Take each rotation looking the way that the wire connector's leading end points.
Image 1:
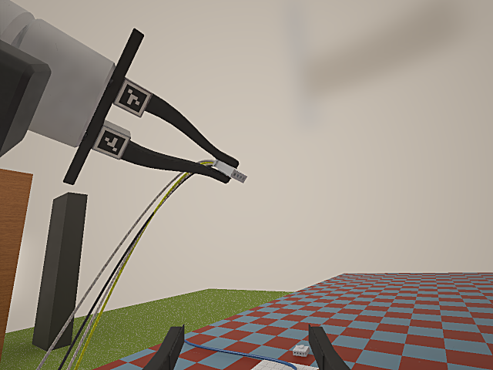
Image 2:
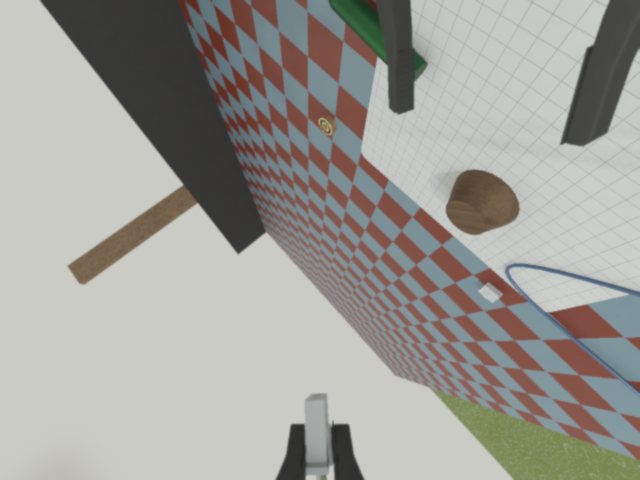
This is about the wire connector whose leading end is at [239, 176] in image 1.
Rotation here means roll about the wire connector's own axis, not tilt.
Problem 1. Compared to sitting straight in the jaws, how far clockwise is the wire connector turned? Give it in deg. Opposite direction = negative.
-5
